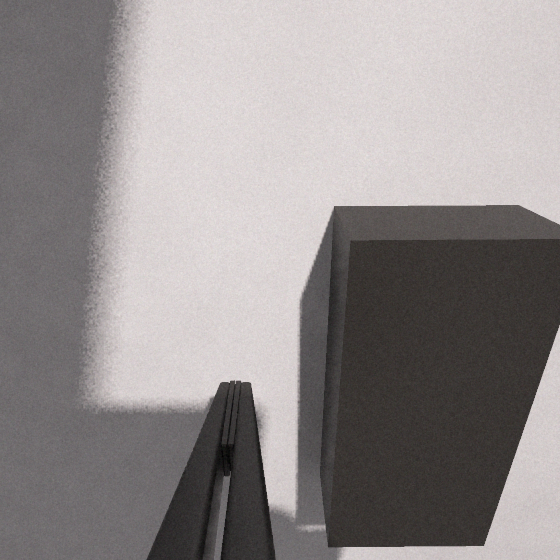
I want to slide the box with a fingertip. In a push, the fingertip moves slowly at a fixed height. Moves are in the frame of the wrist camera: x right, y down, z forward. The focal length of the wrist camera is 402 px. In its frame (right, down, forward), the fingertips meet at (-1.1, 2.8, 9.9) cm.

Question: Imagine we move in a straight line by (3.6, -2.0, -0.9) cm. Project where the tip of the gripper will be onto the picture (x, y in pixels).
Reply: (391, 318)

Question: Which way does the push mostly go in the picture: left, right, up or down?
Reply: right

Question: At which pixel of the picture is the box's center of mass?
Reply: (415, 390)

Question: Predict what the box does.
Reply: It slides, and turns clockwise by about 15° (seen from above).
